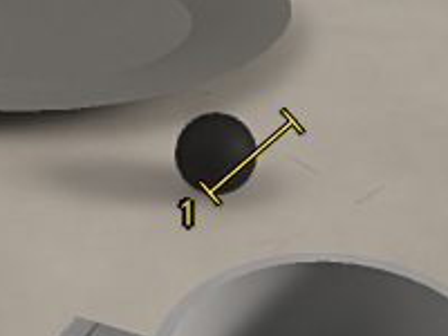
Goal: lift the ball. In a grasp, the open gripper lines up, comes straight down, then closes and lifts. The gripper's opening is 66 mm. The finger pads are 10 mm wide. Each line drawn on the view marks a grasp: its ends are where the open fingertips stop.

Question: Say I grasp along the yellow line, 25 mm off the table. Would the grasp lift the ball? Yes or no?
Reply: No
